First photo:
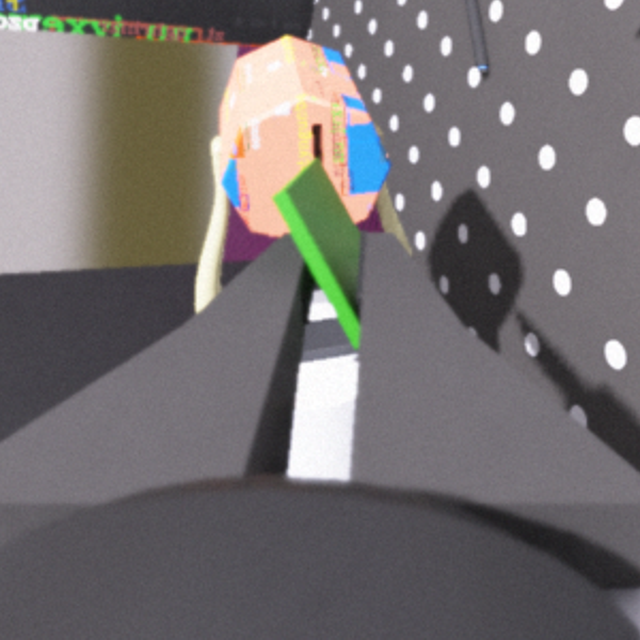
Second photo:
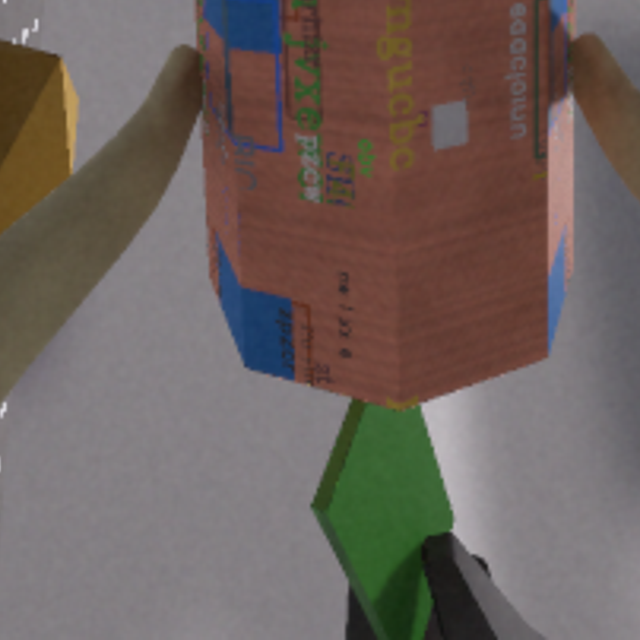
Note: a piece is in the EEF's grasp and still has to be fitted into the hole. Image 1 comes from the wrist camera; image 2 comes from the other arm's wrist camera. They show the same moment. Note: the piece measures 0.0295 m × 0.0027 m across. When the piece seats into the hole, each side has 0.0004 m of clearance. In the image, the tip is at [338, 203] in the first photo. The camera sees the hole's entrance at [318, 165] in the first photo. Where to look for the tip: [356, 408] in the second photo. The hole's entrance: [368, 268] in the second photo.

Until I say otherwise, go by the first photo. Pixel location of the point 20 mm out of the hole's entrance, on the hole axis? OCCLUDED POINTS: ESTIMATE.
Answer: [327, 198]
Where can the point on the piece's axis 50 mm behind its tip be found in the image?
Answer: [329, 236]
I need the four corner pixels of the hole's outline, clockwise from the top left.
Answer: [311, 124], [322, 123], [326, 204], [315, 206]
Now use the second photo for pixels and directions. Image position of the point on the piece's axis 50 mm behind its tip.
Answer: [405, 534]
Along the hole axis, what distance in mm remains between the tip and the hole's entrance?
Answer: 24.9 mm
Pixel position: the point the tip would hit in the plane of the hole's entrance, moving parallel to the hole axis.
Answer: [351, 265]
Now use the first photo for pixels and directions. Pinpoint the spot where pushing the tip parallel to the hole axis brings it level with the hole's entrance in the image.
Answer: [327, 162]
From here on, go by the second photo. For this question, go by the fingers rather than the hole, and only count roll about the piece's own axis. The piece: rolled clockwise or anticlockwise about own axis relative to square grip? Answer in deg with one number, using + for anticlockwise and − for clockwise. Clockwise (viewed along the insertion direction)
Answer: 29
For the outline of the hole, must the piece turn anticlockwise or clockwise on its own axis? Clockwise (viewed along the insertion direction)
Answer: clockwise
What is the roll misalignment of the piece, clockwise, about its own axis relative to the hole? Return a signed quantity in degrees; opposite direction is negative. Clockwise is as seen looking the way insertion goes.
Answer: -26
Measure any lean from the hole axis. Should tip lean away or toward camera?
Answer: away
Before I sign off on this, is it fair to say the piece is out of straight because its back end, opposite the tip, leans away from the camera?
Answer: Yes
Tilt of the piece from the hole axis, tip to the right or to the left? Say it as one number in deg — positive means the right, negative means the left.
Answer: -10
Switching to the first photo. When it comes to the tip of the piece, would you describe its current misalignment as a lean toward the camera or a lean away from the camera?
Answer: Away
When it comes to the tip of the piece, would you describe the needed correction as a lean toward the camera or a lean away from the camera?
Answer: Toward
